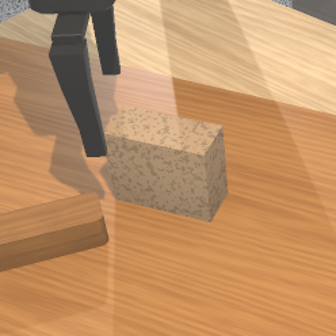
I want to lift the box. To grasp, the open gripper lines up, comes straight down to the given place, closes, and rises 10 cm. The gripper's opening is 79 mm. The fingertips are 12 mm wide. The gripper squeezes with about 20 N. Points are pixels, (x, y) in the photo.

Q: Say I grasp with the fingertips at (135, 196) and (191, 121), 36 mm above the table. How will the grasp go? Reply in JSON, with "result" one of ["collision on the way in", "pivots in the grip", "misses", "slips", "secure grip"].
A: {"result": "secure grip"}
